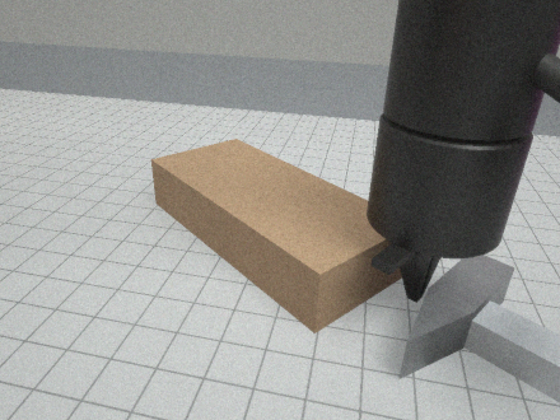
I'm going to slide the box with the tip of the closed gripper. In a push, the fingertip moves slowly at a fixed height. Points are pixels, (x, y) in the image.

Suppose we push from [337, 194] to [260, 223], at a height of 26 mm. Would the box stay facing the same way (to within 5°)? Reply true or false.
false
